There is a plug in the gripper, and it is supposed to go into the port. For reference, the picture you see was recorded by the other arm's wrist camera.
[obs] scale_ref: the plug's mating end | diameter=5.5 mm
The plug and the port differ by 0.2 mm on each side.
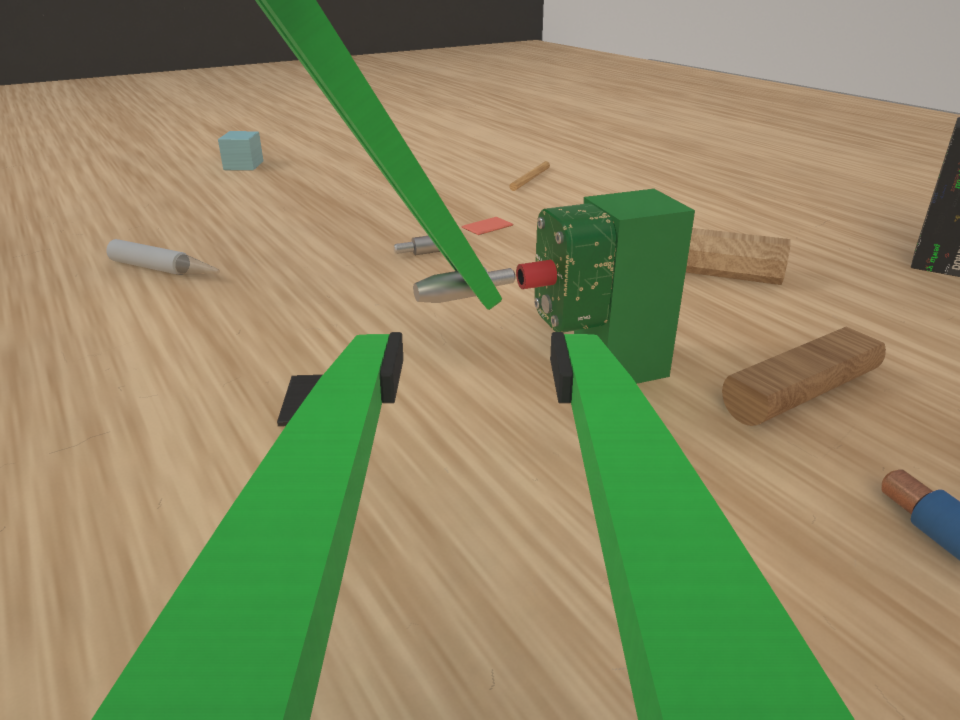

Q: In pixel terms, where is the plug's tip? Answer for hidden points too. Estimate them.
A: (513, 275)
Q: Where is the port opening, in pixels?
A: (520, 276)
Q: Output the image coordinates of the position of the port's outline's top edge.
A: (519, 268)
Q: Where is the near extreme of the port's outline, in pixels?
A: (523, 276)
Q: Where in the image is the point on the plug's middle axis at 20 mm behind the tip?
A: (460, 284)
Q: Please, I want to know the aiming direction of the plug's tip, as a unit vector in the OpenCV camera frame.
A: [0.92, -0.20, 0.35]
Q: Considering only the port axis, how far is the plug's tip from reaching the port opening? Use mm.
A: 3 mm
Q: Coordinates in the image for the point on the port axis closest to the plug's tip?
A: (513, 278)
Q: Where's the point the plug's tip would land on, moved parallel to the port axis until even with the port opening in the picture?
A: (521, 274)
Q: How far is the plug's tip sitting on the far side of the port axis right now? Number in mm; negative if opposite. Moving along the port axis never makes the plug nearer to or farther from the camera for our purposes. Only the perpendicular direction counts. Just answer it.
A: -1
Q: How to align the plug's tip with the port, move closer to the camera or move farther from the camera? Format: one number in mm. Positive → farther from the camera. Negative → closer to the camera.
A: 1
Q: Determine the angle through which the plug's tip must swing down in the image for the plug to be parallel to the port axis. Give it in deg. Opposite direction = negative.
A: 1
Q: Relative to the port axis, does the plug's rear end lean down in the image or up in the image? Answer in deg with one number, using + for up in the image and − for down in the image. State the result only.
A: -1
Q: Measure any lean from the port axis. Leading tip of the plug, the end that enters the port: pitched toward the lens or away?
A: Away
